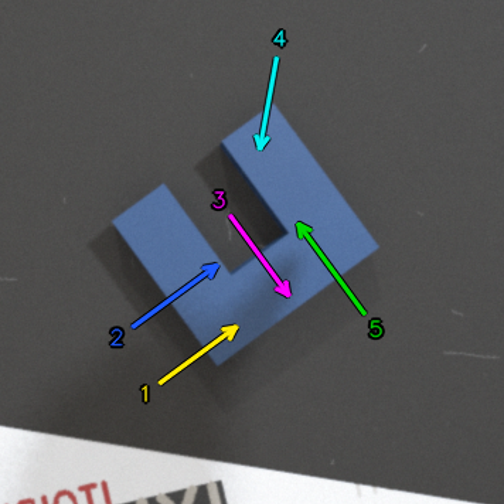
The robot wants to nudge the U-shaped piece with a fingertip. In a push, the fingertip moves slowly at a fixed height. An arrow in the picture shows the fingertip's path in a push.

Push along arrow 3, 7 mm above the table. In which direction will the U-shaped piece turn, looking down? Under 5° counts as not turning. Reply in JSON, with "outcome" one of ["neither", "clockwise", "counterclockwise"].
{"outcome": "neither"}
